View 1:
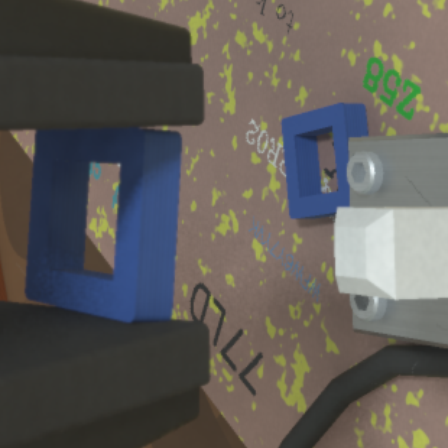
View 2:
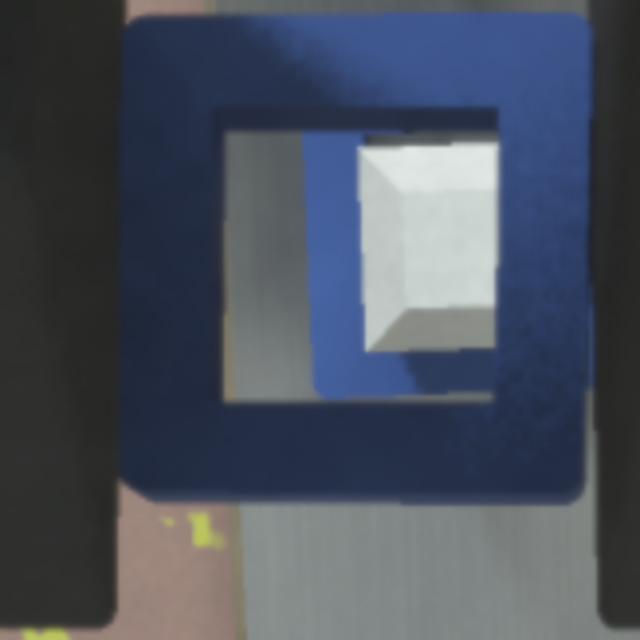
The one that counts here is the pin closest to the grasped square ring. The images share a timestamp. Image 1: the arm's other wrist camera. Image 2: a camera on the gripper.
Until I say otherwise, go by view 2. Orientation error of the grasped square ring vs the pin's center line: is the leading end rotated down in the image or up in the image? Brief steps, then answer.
Leading end at (363, 274)
10 mm back along its center line: (338, 230)
If it were straight, that would be at (353, 284)
The difference has a component of 53.5 px up in the image
At about 28.7 px/mm, that's 53.5 / 28.7 = 1.9 mm
Its back end leans asin(1.9 / 10) = 11° that way, so its leading end points down in the image
Answer: Down

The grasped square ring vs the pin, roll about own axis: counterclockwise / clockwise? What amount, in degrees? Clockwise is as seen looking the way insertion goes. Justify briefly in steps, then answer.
Across its leading end, its midline runs from (138, 274) to (590, 274)
Matched to the pin, that would run from (138, 284) to (590, 264)
So it's rolled about 2° clockwise
Answer: Clockwise, 2°

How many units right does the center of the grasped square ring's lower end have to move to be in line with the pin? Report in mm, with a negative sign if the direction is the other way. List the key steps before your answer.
Leading end at (363, 274), pin at (460, 248)
Gap along the axis ≈ 27.2 mm
Pushed straight on, it lands at (382, 254)
Its miss has a component of 77.4 px left
Scale that way ≈ 21.58 px/mm
Offset = 77.4 / 21.58 = 3.6 mm
Answer: 3.6

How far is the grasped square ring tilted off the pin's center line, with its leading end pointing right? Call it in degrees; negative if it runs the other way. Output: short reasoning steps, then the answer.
Leading end at (363, 274)
10 mm back along its center line: (338, 230)
If it were straight, that would be at (353, 284)
The difference has a component of 15.3 px left
At about 27.71 px/mm, that's 15.3 / 27.71 = 0.6 mm
Its back end leans asin(0.6 / 10) = 3° that way, so its leading end points right
Answer: 3
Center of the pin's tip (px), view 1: (350, 252)
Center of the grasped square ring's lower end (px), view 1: (120, 219)
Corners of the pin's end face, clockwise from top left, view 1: (334, 226), (365, 228), (366, 278), (335, 275)
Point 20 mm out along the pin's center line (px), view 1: (184, 255)
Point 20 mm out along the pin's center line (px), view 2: (456, 261)
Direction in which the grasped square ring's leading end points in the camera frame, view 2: [0.09, -0.08, 0.99]
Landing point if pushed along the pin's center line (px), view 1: (348, 217)
